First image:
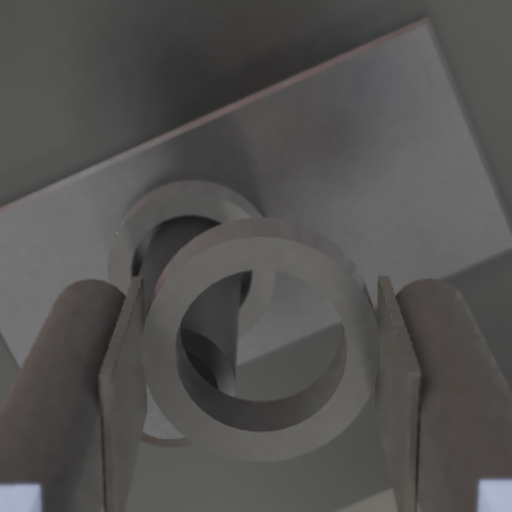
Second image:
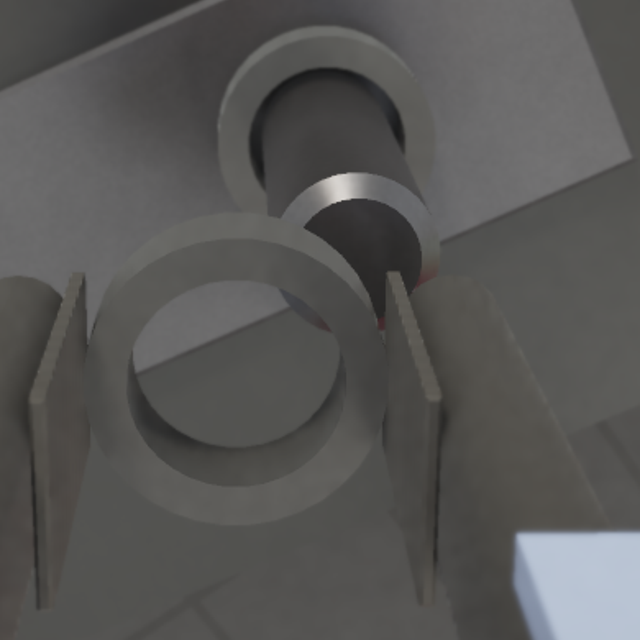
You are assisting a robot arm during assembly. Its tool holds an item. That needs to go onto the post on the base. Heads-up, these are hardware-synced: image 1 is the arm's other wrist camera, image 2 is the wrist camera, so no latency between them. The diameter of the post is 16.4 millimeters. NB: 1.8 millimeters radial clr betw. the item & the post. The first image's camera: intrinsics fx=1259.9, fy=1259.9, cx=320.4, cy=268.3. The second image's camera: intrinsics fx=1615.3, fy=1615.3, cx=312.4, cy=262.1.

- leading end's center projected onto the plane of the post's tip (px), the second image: (236, 350)
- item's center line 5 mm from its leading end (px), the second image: (236, 368)
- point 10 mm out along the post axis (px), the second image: (365, 292)
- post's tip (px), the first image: (169, 393)

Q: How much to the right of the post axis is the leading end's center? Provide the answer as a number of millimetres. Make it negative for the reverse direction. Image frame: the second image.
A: -12.5

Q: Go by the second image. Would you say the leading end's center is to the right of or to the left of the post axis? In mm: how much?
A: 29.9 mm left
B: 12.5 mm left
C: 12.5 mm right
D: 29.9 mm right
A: B
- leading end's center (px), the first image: (261, 325)
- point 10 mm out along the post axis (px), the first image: (163, 425)
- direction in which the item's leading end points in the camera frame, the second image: [-0.05, -0.28, 0.96]
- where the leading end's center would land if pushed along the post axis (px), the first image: (261, 325)
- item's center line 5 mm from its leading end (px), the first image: (261, 339)

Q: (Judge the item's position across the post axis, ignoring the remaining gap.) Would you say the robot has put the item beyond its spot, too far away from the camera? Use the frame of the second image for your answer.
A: Yes

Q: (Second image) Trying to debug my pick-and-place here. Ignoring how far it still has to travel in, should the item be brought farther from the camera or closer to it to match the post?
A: Closer
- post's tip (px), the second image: (357, 261)
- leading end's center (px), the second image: (236, 350)
